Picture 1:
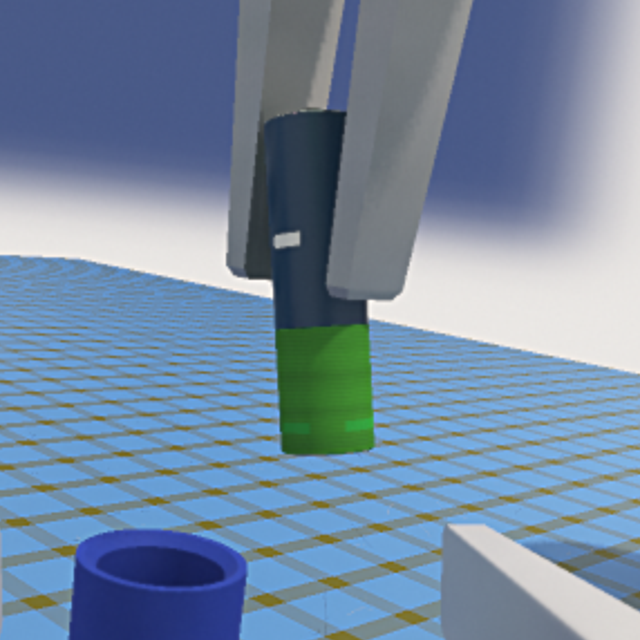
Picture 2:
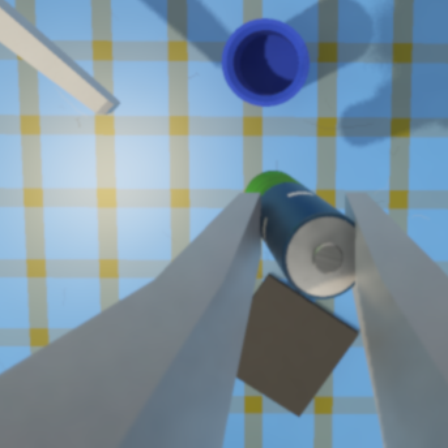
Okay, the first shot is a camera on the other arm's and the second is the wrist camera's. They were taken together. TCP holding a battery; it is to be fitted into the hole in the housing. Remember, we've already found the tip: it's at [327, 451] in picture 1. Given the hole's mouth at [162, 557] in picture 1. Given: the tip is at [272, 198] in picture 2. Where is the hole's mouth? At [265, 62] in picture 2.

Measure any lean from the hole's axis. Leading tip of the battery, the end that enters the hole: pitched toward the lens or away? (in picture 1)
Toward the lens

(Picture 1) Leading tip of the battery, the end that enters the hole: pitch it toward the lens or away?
Away

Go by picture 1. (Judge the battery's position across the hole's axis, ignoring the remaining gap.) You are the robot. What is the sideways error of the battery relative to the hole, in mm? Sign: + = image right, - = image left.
+21.5 mm

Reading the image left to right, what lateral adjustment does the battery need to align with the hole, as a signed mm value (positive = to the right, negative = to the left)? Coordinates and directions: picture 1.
-21.5 mm

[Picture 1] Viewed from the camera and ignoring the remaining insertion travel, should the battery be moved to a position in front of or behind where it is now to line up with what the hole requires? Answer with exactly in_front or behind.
in_front

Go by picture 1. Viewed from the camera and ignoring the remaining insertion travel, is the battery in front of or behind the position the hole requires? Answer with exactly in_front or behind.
behind

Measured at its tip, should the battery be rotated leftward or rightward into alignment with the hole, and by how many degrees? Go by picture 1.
Leftward, 10.0°

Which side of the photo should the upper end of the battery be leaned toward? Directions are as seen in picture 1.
The right.
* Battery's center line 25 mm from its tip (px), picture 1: [319, 287]
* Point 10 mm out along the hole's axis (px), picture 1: [169, 485]
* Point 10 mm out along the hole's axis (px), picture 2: [263, 61]
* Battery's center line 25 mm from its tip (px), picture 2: [293, 221]
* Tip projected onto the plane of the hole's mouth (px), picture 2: [274, 189]
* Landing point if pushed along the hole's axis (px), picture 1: [318, 519]

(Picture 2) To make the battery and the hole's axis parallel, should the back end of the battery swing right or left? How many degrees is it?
12.4 deg left

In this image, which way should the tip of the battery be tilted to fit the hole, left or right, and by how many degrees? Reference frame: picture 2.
Right, 12.4 degrees

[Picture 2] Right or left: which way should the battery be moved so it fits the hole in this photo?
left

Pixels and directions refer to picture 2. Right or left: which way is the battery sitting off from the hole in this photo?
right
